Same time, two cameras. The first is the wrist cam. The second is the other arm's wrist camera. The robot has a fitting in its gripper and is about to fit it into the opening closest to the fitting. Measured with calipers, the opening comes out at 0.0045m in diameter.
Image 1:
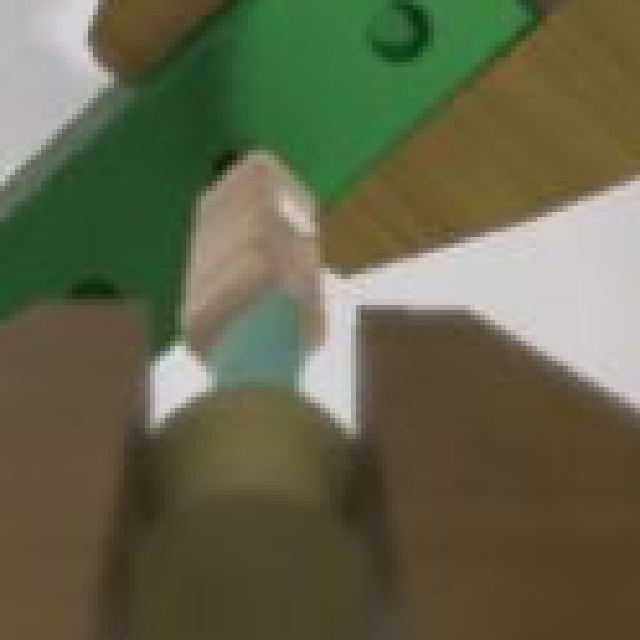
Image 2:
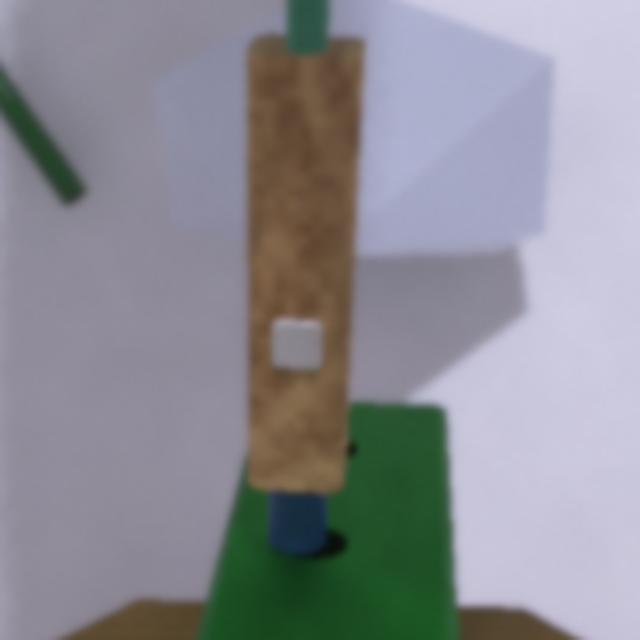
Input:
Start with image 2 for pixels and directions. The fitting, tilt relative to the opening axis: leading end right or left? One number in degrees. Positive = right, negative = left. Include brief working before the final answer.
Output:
Leading end at (296, 540)
30 mm back along its center line: (306, 86)
If it were straight, that would be at (294, 83)
The difference has a component of 11.5 px right
At about 17.22 px/mm, that's 11.5 / 17.22 = 0.7 mm
Its tail end leans asin(0.7 / 30) = 1° that way, so its leading end points left
=> -1

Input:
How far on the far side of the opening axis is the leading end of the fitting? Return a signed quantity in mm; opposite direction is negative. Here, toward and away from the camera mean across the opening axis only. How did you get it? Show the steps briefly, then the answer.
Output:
Image 2: leading end at (296, 540), opening at (315, 542)
Image 1: leading end at (256, 185), opening at (244, 173)
Let g be the gap along the axis, d the offset away from image 2's camera, and s the offset to the right in image 2
s ≈ -1.3 mm
In image 2 it looks 0.2 mm out along the axis: 0.88 g + 0.48 d = 0.2
In image 1 it looks 0.9 mm across the axis (right is positive): -0.65 d - 0.76 s = 0.9
Solving: g = 0.2 mm, d = 0.1 mm
=> 0.1

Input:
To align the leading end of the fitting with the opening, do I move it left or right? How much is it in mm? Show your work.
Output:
Leading end at (296, 540), opening at (315, 542)
Gap along the axis ≈ 0.2 mm
Pushed straight in, it lands at (296, 542)
Its miss has a component of 18.5 px left
Scale that way ≈ 14.7 px/mm
Offset = 18.5 / 14.7 = 1.3 mm
=> Right, 1.3 mm

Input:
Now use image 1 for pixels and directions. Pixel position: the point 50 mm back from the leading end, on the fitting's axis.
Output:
(252, 455)

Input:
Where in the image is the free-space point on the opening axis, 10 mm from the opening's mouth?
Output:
(243, 215)

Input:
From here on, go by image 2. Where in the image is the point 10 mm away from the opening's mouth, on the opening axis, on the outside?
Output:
(315, 405)

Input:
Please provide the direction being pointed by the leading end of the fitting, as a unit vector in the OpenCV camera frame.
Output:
[-0.02, 0.89, 0.45]

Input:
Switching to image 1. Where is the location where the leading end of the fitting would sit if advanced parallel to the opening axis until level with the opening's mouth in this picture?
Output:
(256, 184)
